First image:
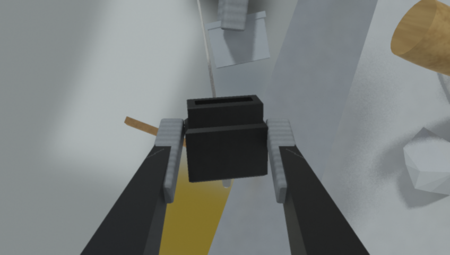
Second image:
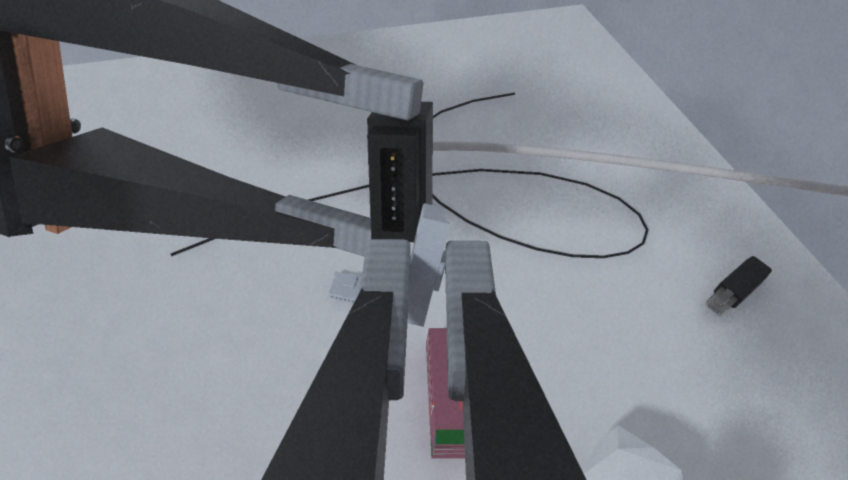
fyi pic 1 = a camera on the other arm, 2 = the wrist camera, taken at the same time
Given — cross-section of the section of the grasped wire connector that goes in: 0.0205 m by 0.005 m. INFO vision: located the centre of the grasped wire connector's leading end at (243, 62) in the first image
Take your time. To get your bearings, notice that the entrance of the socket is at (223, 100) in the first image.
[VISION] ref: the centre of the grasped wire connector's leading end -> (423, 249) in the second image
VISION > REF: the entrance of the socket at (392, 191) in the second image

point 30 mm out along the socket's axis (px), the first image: (220, 13)
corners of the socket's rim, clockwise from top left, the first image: (194, 100), (250, 96), (253, 100), (195, 105)
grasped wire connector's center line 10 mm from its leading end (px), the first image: (238, 35)
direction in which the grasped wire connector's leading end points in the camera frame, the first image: [0.21, 0.93, 0.29]
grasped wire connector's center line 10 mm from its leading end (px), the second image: (423, 263)
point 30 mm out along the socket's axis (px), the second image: (369, 247)
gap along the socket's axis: 12 mm
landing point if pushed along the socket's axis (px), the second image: (428, 227)
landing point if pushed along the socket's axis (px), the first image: (243, 93)

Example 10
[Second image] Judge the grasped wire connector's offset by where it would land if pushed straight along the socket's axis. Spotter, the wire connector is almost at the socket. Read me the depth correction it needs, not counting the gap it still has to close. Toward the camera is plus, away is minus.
+6 mm

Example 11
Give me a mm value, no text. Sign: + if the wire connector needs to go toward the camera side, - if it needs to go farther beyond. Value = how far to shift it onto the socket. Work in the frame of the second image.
6

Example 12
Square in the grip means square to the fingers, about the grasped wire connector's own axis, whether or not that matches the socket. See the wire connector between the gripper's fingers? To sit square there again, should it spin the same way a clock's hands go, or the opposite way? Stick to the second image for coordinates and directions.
It should spin the opposite way to a clock's hands, by 13°.

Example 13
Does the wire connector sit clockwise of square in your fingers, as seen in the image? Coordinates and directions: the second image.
Yes

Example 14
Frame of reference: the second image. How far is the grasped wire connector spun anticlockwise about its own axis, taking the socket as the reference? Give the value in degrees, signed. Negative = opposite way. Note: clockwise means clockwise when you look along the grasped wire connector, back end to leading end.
-13

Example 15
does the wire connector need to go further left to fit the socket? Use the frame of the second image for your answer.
yes

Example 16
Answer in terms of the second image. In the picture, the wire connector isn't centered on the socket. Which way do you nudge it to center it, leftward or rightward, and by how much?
Leftward, 11 mm

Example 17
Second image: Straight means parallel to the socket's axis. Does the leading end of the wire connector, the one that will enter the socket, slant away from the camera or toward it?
away

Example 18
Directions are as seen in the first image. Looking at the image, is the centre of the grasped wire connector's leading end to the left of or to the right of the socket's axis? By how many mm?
right, 8 mm

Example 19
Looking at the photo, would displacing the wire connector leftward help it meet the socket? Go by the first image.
Yes
